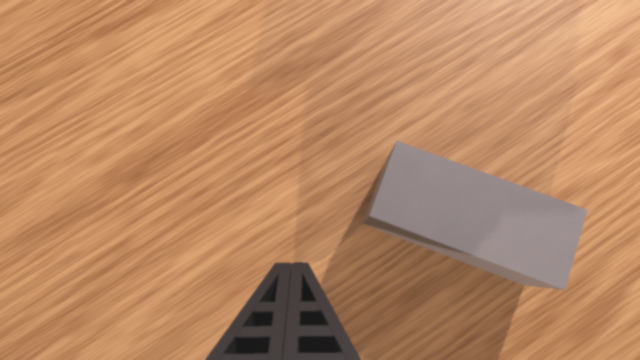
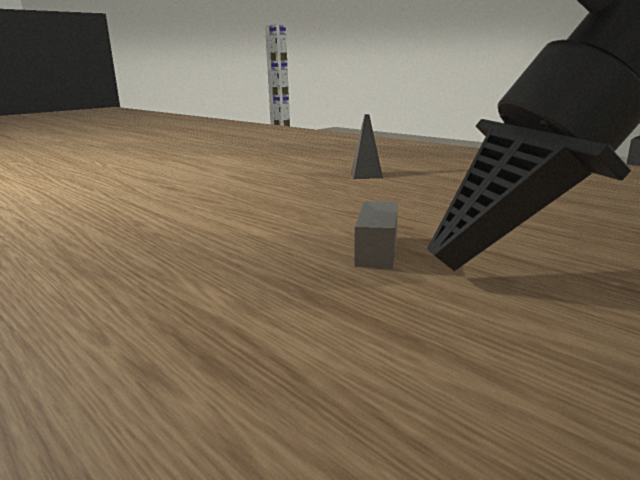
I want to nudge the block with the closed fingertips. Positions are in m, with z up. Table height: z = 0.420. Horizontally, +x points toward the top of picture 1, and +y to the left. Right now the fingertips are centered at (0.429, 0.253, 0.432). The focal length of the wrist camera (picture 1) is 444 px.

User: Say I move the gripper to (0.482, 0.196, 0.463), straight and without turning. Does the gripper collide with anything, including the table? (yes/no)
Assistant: yes

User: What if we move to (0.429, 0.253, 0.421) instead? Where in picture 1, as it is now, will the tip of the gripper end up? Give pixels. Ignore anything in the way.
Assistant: (295, 282)

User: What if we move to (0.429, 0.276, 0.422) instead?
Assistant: (220, 282)

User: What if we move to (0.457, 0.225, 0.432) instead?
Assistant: (389, 185)

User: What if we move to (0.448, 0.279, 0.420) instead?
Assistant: (213, 220)

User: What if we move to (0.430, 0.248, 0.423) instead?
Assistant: (311, 279)
